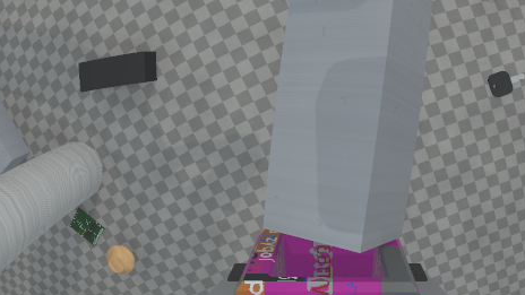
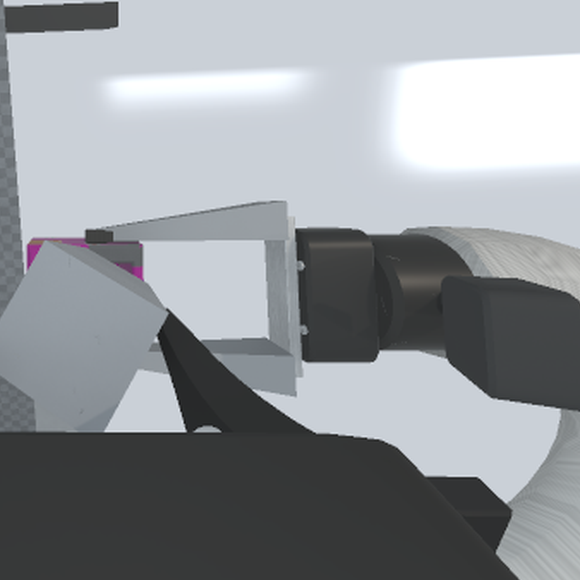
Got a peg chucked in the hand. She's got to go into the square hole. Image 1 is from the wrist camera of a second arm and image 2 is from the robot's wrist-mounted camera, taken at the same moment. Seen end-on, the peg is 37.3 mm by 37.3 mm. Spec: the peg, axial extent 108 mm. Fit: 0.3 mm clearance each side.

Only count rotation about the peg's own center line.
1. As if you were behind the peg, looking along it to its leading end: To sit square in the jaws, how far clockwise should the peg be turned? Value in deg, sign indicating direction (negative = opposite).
-31
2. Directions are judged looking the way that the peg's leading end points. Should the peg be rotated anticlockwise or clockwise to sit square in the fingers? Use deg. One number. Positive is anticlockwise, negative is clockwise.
+31
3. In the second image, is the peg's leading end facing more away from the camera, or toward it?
away
